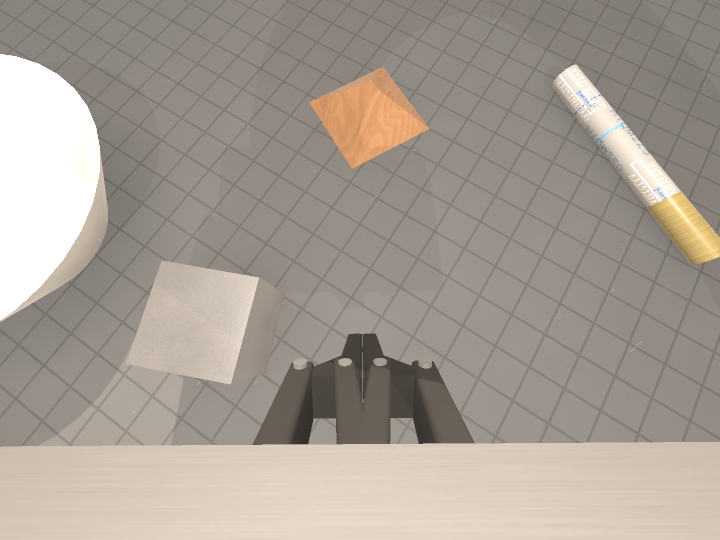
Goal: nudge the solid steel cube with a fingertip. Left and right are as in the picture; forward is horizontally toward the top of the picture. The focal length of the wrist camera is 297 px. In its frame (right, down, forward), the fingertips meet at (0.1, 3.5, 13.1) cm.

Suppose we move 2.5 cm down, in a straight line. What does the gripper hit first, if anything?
Nothing

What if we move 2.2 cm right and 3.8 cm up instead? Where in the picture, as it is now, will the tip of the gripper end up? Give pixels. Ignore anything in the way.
(431, 353)

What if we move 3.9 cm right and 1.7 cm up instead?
(464, 351)

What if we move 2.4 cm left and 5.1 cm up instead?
(274, 355)
